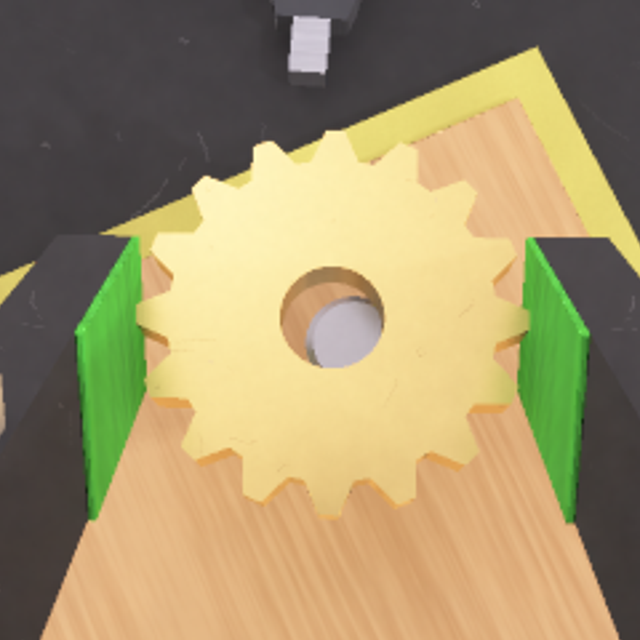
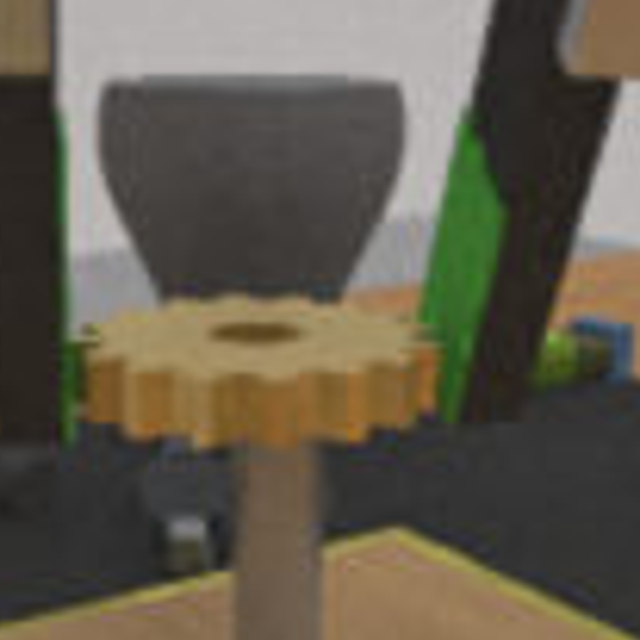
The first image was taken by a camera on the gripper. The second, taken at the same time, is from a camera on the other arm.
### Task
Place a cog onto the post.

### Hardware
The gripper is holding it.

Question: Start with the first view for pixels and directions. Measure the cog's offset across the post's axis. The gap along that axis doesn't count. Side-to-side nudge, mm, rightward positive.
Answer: 3 mm
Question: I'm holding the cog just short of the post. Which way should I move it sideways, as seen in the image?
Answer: Right.
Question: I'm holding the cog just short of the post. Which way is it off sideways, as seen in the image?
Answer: Left.
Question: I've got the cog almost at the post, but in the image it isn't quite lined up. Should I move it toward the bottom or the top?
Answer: bottom
